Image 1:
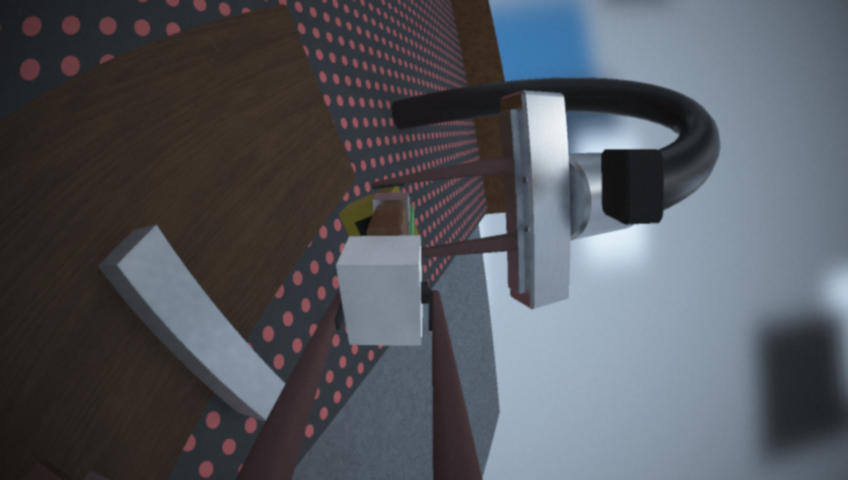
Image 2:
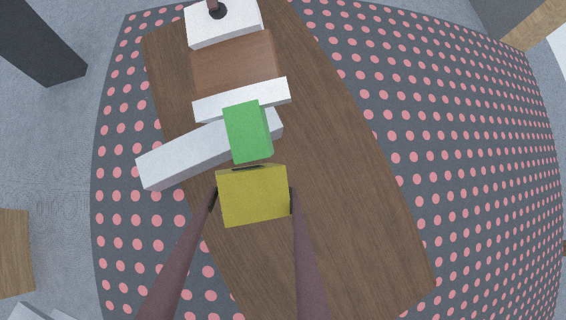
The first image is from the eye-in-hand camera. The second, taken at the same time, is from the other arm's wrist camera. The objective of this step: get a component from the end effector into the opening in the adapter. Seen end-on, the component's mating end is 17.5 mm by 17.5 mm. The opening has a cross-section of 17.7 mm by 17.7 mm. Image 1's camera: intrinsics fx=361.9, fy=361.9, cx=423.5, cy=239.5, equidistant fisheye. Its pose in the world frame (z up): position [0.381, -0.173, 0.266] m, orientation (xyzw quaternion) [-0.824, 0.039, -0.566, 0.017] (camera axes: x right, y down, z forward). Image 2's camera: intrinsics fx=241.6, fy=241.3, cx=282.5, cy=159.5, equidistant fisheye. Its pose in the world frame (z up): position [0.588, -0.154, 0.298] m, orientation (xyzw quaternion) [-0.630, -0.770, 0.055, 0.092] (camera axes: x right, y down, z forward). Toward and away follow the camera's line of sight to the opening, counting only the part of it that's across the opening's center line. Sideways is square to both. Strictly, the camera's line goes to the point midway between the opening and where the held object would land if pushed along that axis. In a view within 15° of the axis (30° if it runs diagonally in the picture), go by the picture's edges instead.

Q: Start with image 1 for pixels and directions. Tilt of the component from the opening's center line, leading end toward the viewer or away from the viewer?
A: toward
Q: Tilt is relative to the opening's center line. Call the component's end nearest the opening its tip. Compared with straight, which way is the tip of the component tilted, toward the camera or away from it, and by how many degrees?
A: Toward the camera, 3°
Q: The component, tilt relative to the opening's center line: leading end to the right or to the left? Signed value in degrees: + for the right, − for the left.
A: -5
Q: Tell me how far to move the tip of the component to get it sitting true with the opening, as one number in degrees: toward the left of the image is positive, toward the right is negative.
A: -5°
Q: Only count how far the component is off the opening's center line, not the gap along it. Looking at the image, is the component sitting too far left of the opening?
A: No
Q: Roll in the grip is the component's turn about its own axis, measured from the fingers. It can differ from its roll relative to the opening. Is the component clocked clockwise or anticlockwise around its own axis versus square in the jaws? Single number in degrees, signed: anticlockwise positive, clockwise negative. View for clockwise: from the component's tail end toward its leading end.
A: 0
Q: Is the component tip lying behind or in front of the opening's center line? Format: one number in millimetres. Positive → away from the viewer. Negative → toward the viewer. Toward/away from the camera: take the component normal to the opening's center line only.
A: -15
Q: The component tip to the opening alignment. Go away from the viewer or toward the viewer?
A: away
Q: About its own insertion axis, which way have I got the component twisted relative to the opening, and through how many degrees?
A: Clockwise, through 21 degrees.
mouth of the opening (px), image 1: [373, 230]
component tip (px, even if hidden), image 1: [398, 219]
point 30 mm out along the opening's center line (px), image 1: [362, 249]
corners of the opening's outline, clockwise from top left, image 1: [354, 222], [381, 211], [393, 238], [367, 248]
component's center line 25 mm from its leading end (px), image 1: [394, 238]
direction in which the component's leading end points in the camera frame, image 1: [0.01, -0.43, 0.90]
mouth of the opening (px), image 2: [247, 167]
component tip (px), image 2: [255, 158]
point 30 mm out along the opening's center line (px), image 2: [240, 115]
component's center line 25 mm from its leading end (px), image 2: [244, 109]
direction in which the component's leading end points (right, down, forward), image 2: [0.22, 0.97, 0.11]
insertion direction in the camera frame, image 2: [0.13, 0.99, 0.06]
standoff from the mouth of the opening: 5 mm
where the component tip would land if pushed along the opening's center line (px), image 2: [257, 169]
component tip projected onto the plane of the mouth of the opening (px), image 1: [399, 216]
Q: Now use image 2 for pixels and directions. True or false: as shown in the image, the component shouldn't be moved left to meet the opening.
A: False
